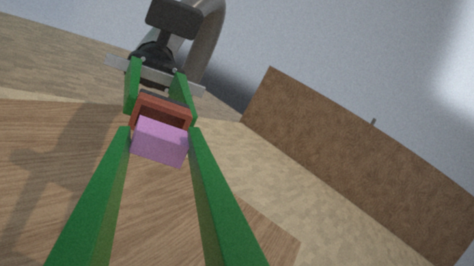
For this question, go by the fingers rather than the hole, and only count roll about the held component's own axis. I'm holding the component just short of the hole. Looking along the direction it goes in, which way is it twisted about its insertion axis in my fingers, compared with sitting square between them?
Clockwise

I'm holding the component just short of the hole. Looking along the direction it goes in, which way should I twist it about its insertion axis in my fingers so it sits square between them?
Counterclockwise
